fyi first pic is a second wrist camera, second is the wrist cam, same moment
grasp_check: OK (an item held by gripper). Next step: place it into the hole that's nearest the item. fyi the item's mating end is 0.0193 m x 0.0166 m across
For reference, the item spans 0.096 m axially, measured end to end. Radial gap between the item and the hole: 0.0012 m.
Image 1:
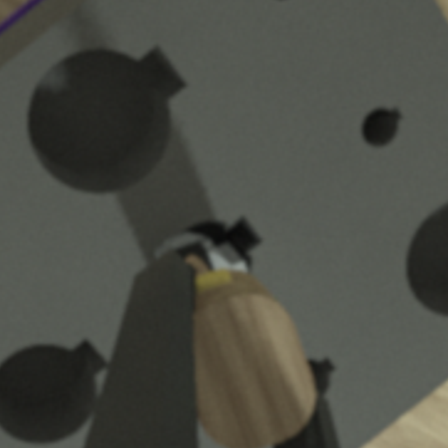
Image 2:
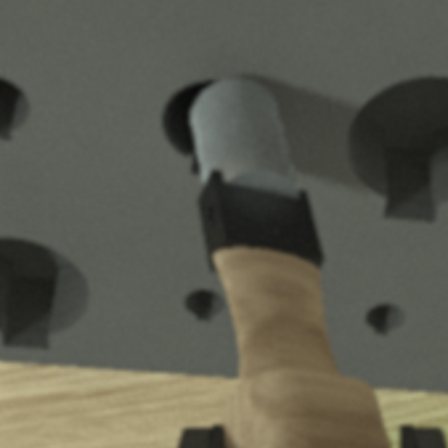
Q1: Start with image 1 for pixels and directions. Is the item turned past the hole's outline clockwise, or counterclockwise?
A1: clockwise

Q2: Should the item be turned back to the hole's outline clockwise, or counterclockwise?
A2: counterclockwise

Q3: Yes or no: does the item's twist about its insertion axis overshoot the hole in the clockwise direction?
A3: Yes

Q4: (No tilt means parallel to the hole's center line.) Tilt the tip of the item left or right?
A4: Left

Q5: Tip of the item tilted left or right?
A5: Right

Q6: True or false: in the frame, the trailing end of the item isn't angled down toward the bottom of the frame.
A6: True

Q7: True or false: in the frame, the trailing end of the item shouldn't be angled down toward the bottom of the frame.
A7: False

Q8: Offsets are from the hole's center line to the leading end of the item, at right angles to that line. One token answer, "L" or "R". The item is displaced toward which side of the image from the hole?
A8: L

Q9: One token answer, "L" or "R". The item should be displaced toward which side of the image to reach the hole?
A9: R

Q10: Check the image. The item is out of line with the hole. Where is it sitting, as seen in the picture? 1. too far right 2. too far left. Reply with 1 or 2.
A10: 2
